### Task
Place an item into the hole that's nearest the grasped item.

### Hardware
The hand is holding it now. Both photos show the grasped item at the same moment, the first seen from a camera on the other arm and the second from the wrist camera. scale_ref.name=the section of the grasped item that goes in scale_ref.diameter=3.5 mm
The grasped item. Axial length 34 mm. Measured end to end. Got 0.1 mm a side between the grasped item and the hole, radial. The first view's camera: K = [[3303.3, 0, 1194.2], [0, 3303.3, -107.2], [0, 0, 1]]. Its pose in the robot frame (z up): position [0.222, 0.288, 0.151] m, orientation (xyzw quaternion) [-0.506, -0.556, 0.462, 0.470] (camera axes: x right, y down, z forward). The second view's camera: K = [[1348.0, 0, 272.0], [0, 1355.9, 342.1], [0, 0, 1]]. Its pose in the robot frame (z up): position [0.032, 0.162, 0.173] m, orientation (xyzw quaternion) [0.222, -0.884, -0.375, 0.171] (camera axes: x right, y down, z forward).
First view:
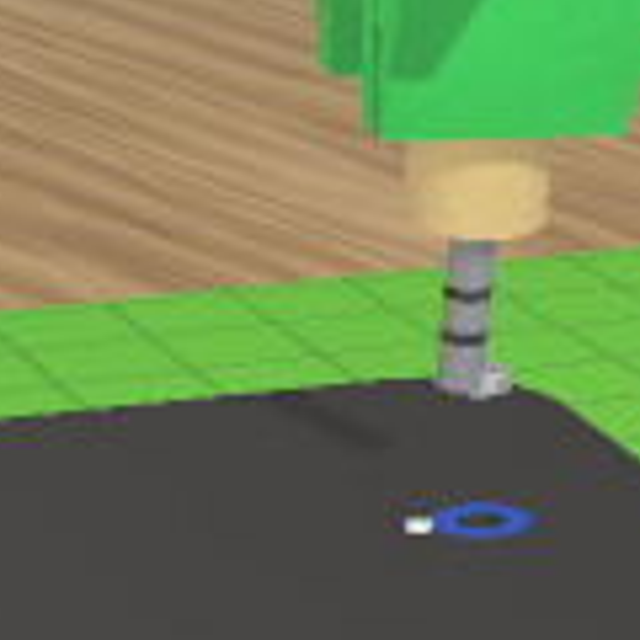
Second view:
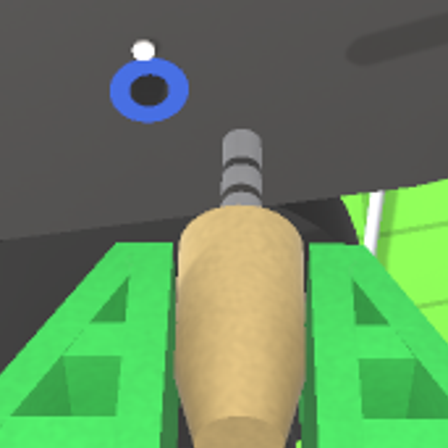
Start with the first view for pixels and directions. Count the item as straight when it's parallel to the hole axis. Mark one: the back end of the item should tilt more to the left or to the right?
left

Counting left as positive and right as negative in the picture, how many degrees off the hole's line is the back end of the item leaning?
-3°

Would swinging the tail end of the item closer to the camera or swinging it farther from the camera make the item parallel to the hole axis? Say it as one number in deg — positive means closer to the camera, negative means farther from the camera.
-7

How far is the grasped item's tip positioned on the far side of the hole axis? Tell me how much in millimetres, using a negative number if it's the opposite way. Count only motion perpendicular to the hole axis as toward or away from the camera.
7.6

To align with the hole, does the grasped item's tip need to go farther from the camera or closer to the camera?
Closer
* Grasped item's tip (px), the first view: (458, 389)
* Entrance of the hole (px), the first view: (480, 520)
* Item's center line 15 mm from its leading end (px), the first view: (475, 202)
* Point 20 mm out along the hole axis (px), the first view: (488, 256)
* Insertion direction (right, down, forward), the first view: [-0.06, 0.99, 0.13]
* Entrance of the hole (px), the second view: (149, 90)
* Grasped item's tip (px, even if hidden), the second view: (242, 140)
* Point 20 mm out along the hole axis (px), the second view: (167, 237)
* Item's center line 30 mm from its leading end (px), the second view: (239, 399)
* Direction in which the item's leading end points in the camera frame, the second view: [-0.01, -0.76, 0.65]
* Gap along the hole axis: 7.8 mm
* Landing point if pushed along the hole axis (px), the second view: (232, 87)
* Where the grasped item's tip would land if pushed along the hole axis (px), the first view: (456, 488)

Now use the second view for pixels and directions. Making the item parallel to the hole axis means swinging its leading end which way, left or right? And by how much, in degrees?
Left, 7°

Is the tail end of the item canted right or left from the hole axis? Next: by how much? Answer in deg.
Left, 7°

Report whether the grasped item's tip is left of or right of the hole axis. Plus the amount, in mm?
Right, 7.8 mm
